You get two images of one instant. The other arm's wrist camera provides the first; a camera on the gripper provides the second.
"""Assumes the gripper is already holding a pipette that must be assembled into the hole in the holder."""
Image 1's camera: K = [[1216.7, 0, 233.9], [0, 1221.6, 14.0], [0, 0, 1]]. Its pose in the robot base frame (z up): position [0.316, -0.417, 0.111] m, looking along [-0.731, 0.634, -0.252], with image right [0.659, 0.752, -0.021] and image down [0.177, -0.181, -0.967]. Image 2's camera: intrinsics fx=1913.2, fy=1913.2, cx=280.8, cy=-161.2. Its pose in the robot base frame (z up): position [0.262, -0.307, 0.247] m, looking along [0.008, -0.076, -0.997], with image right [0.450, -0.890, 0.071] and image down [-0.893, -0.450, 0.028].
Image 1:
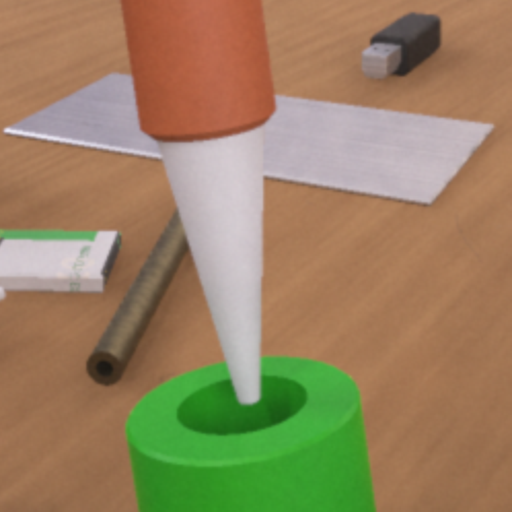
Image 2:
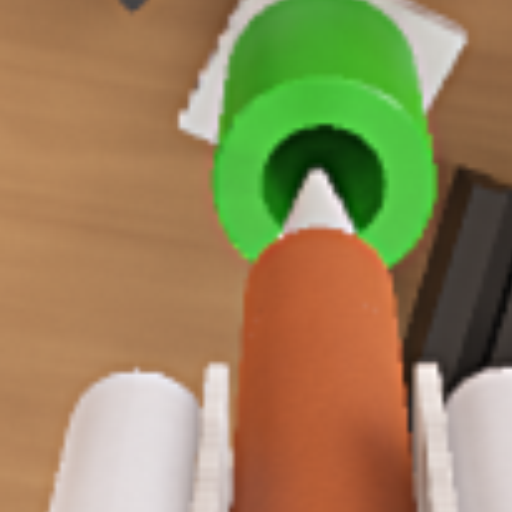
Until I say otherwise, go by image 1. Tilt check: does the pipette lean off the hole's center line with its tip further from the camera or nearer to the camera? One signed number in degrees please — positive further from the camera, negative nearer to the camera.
0.3
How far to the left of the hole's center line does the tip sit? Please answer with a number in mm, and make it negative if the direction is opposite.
-0.8
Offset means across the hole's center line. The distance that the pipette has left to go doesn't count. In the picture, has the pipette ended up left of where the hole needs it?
No
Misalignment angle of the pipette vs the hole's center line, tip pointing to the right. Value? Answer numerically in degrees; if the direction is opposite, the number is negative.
-0.2
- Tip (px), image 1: (249, 399)
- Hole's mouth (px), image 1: (242, 403)
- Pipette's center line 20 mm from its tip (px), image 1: (222, 212)
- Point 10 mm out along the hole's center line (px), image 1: (228, 310)
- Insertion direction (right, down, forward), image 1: [0.14, 0.98, 0.11]
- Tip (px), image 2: (316, 180)
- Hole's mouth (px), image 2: (323, 184)
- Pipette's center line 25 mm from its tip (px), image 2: (318, 275)
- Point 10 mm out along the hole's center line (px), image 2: (324, 220)
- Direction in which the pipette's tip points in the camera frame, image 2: [0.01, -0.19, 0.98]
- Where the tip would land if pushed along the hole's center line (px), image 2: (316, 180)
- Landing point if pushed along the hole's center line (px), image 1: (249, 400)
